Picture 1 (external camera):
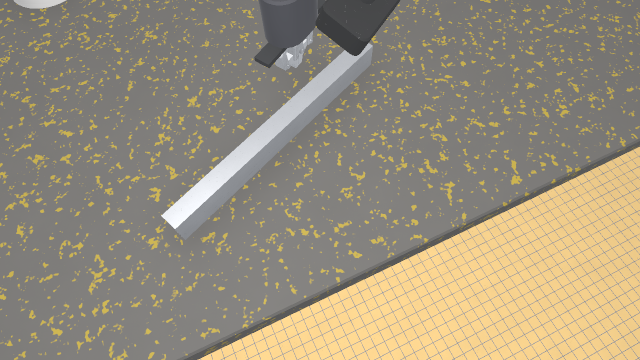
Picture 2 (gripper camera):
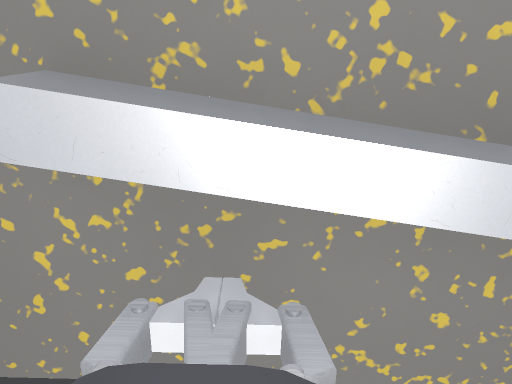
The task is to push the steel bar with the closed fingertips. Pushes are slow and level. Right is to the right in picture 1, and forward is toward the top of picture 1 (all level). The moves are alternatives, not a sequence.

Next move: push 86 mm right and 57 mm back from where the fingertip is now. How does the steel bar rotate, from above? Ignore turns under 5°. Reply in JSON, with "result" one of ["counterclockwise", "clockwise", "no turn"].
{"result": "clockwise"}

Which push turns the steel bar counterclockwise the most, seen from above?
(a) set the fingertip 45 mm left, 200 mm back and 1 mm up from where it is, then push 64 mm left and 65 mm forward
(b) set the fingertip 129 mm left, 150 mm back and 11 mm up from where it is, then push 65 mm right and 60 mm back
(b)

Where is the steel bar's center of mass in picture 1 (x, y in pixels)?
(279, 130)
